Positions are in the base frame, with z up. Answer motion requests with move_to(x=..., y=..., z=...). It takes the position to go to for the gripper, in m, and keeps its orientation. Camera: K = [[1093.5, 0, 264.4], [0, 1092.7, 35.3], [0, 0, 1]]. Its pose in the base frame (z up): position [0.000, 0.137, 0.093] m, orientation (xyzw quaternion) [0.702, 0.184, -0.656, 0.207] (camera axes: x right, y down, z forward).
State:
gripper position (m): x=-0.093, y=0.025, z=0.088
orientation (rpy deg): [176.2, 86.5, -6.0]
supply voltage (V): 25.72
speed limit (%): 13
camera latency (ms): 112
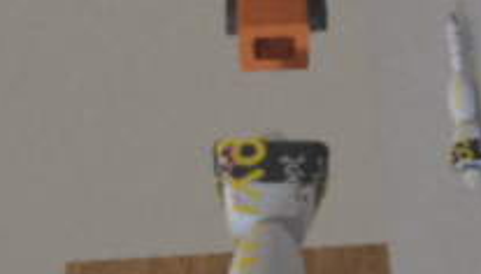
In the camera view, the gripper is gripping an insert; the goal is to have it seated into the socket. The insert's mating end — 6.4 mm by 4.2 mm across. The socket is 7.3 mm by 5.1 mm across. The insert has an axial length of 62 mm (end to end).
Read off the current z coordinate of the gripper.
0.088
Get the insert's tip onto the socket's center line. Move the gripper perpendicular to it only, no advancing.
move_to(x=-0.093, y=0.029, z=0.087)
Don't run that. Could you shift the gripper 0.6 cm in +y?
move_to(x=-0.093, y=0.031, z=0.088)
